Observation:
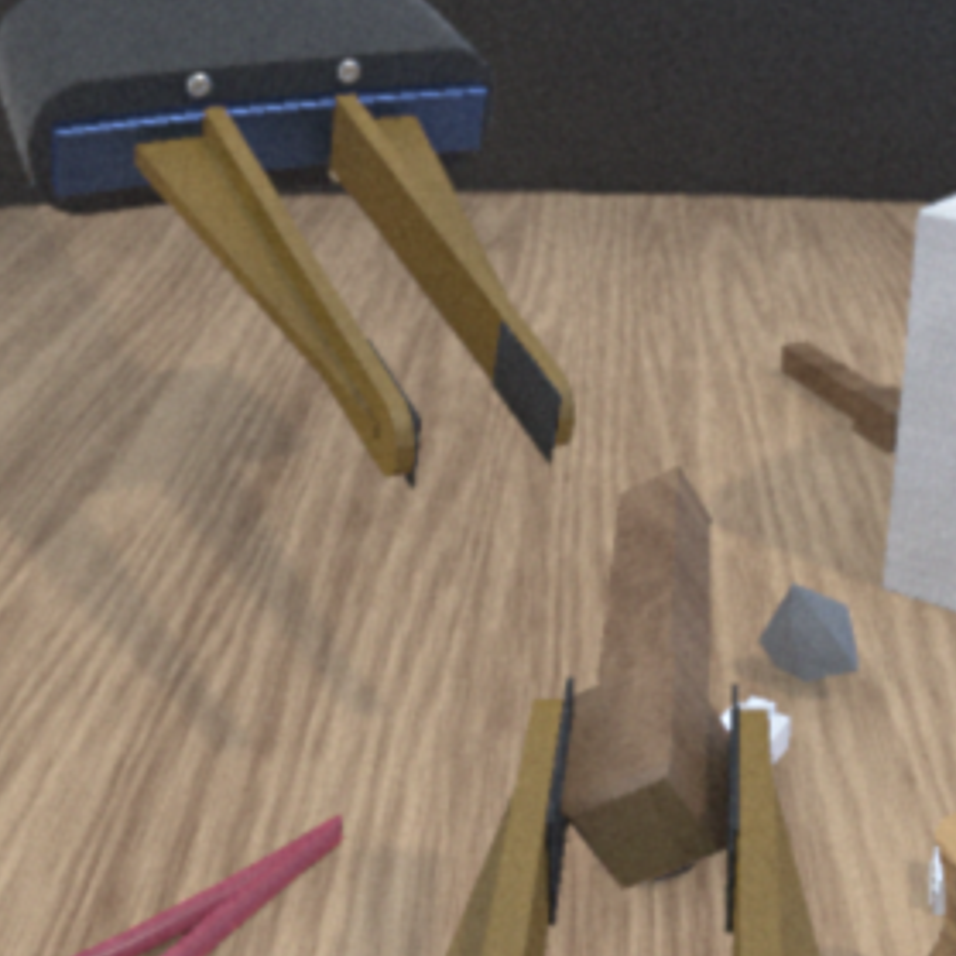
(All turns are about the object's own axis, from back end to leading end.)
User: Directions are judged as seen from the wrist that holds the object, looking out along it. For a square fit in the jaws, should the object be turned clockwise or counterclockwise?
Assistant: Clockwise
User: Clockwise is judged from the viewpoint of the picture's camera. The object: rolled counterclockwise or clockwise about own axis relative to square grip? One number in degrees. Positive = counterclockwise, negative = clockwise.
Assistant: 31
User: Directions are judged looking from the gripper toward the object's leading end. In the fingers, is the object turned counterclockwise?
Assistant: Yes
